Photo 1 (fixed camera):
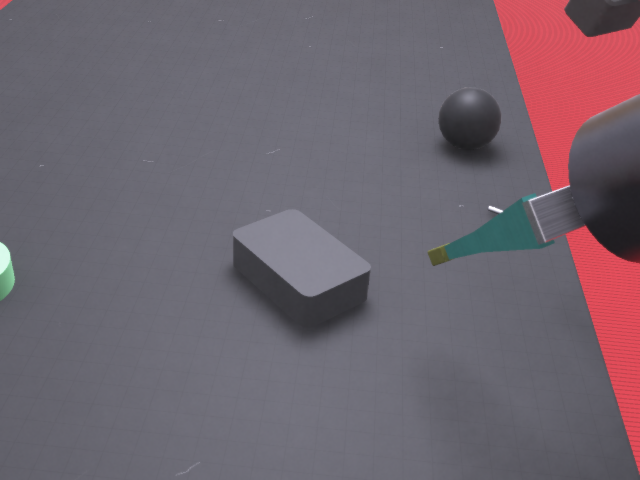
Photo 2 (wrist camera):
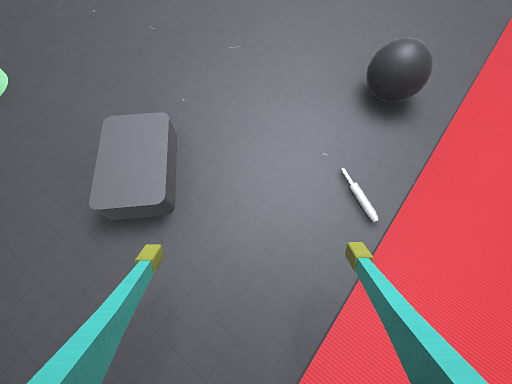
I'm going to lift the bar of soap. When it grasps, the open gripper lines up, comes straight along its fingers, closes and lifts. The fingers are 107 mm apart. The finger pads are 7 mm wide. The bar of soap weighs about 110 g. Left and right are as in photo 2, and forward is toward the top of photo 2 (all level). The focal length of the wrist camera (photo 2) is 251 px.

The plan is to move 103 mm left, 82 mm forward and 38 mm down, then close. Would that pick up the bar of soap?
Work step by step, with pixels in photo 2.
Open fingertips: (71, 162) and (197, 161)
Their height above the table: 21 mm
Way in: clear.
The fingers overlap it by 11 mm from their tips.
Width at the pads: 58 mm
Once gripped, the pads press on it about 5° from head-on.
Weight: about 110 g
Center of mass: (138, 164)
The pads can hold that.
Answer: Yes

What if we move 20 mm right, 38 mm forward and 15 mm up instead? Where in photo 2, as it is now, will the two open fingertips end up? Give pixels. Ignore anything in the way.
(197, 180) and (378, 179)

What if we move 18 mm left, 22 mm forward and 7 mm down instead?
(143, 217) and (309, 216)

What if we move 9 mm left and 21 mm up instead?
(130, 243) and (341, 241)

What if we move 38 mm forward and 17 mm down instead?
(178, 200) and (330, 198)
